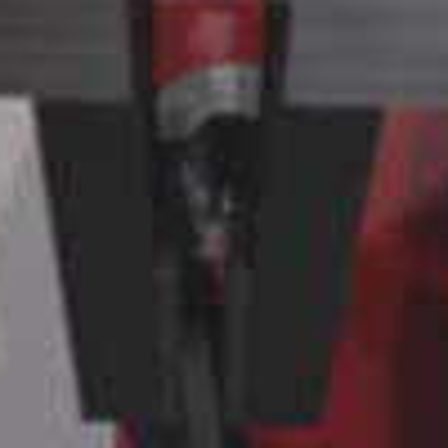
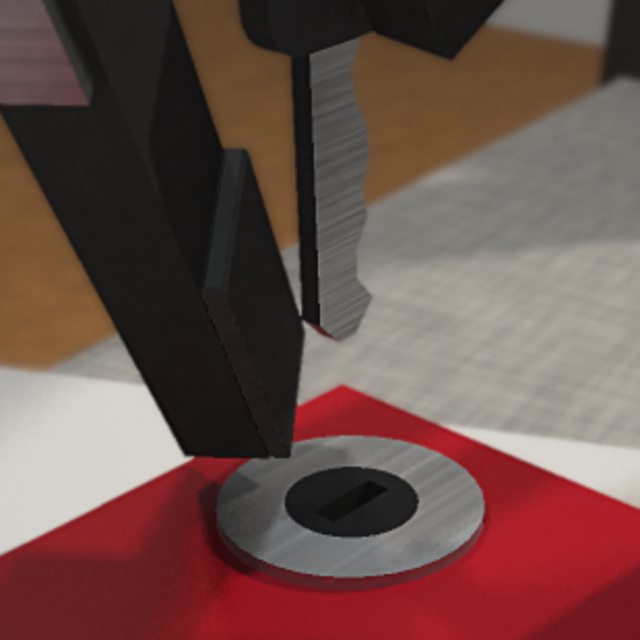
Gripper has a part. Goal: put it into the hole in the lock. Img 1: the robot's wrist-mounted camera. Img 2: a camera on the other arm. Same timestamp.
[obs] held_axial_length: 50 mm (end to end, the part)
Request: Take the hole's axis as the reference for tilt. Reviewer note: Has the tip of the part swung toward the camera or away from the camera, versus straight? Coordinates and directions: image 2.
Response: The tip has swung 2° away from the camera.
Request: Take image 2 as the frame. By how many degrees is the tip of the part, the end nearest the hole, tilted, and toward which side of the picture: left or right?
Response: 2° to the right
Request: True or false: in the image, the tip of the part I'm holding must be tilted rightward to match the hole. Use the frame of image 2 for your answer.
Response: False
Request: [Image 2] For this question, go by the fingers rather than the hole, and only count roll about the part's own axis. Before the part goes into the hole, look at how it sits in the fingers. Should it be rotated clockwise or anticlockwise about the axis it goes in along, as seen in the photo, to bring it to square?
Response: It should be rotated clockwise.
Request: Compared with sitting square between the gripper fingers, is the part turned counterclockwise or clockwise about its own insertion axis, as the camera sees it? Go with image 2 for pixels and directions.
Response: Counterclockwise
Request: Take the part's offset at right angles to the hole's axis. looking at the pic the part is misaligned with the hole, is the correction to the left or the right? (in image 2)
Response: to the right
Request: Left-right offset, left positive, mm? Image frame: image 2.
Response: 1 mm
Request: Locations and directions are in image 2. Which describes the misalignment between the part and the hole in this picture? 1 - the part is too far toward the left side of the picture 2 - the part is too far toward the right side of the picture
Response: 1
